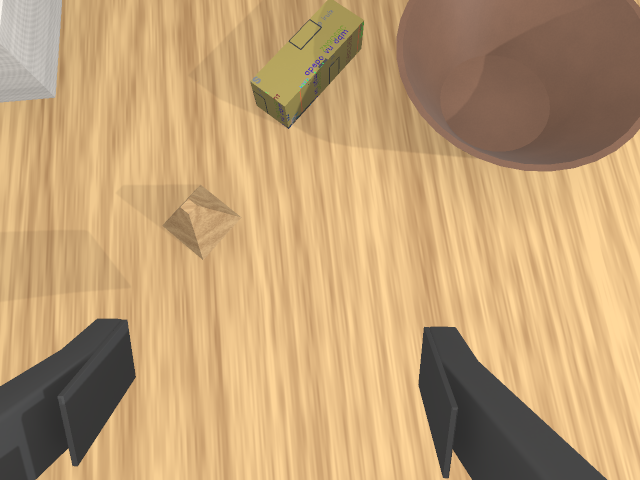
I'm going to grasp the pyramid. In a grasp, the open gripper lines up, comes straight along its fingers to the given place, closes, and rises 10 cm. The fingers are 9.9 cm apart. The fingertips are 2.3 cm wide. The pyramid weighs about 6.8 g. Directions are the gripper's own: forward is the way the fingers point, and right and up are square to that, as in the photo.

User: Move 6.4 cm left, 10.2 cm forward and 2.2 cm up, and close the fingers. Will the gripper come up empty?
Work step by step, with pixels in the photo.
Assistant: Open fingertips: [86, 204] and [270, 208]
Their height above the table: 2.0 cm
Way in: clear.
The fingers overlap it by 0.8 cm from their tips.
They meet a corner or a slope.
That's too steep for friction to hold.
Answer: Yes.
